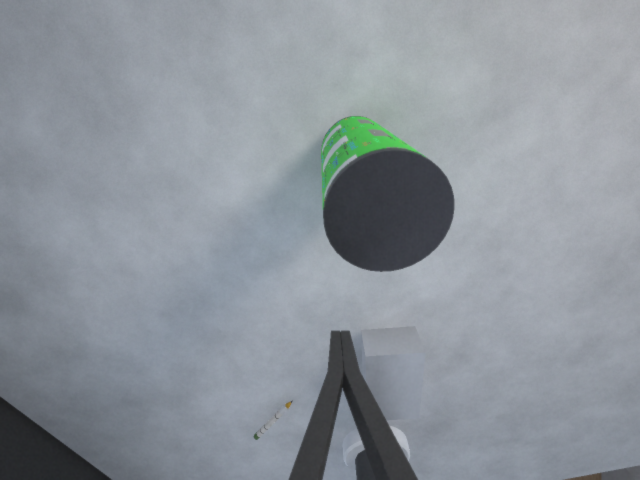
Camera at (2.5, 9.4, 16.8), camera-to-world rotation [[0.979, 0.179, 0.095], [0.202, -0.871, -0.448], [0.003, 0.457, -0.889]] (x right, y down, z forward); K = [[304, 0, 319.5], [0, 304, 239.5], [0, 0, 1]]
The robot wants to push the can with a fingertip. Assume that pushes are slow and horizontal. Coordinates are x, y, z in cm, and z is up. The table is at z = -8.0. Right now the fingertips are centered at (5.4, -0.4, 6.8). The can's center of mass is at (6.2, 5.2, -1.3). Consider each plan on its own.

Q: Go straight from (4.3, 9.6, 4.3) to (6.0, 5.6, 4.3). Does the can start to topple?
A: Yes

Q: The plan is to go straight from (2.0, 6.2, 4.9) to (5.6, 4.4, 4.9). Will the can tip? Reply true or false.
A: true

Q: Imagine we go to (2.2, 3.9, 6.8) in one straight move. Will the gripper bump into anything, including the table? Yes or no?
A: No

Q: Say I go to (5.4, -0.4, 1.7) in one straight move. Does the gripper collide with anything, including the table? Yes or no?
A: No
